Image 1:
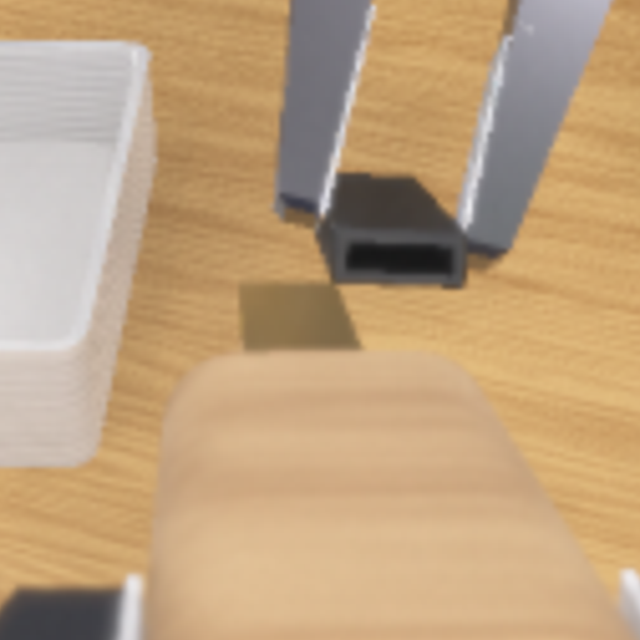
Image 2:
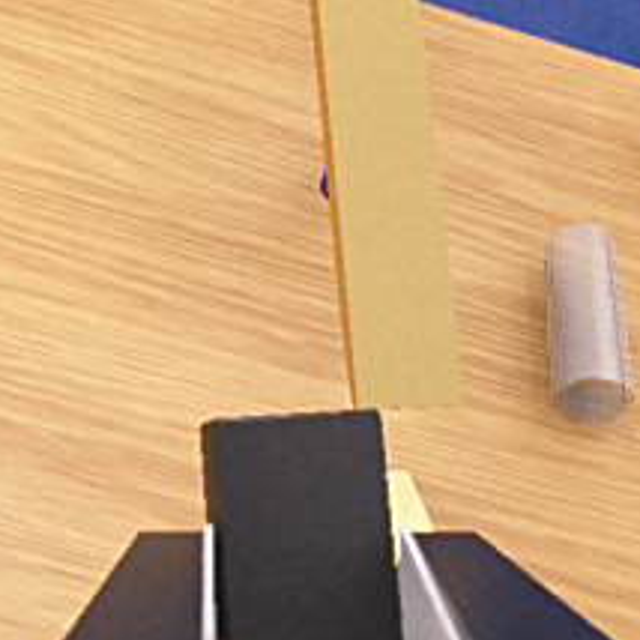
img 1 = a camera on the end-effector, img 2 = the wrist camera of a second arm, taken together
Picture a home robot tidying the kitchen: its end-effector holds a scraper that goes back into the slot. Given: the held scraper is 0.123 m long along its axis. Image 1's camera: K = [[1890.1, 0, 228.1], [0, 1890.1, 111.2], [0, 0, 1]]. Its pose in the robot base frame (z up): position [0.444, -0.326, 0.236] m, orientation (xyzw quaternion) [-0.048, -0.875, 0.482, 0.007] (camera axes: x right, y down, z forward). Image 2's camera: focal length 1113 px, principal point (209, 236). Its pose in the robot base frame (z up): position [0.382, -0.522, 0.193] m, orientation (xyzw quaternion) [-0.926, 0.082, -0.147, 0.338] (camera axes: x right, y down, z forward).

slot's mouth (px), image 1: (400, 258)
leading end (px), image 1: (285, 286)
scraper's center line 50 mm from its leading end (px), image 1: (312, 401)
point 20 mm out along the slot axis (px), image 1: (422, 293)
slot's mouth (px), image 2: (288, 415)
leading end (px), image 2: (408, 408)
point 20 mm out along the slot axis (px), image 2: (268, 177)
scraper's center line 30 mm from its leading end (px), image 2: (372, 79)
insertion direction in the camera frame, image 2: [0.07, 0.97, -0.21]
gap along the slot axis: 0 mm
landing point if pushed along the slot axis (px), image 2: (408, 410)
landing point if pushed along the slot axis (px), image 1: (285, 286)
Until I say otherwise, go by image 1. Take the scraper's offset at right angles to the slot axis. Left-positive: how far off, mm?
12 mm
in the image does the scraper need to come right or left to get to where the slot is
right
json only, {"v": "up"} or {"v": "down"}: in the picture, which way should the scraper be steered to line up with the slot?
{"v": "up"}
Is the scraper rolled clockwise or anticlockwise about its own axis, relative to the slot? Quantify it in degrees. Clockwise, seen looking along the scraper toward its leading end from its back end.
anticlockwise, 3 degrees
